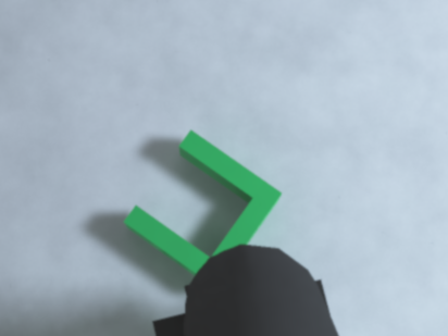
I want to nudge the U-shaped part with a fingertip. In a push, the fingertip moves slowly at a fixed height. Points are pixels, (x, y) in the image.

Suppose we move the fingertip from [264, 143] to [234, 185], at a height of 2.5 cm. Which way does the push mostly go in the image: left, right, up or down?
down

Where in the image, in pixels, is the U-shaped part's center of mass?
[212, 217]

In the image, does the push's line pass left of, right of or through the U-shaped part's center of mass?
Through it

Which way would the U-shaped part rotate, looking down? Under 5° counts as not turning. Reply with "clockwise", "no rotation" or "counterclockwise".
no rotation
